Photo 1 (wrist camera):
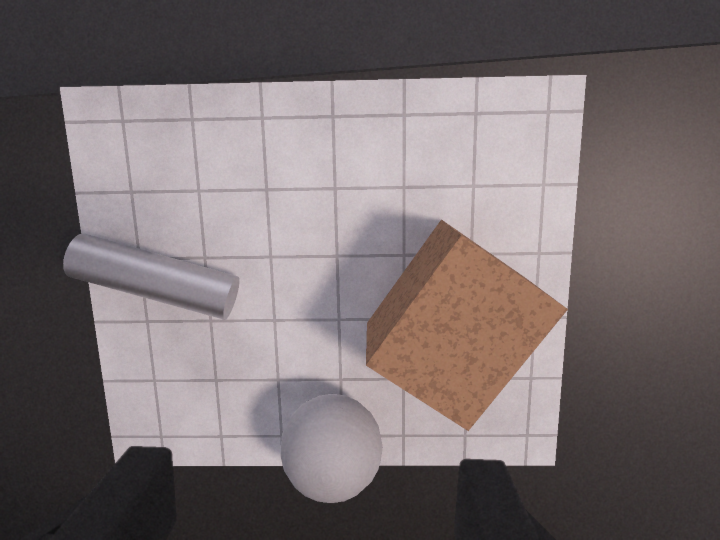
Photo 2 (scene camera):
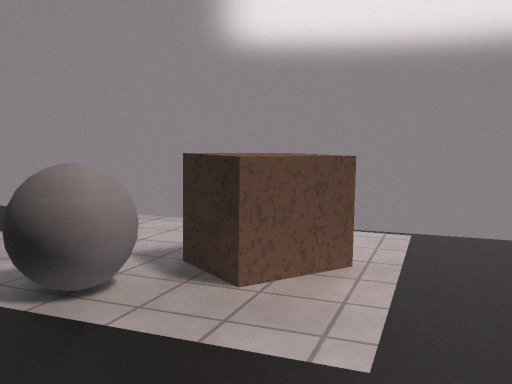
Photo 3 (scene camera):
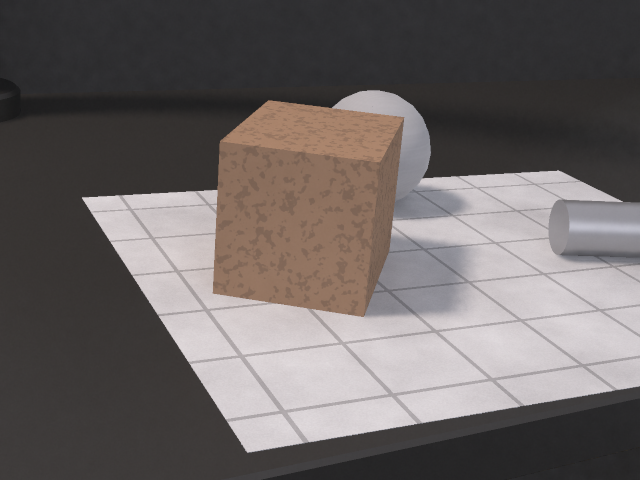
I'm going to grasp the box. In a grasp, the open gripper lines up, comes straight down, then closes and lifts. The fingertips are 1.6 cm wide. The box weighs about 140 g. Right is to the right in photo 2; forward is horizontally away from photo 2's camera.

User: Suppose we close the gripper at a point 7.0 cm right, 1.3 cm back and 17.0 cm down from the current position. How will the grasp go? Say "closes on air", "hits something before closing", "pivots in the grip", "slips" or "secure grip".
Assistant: closes on air
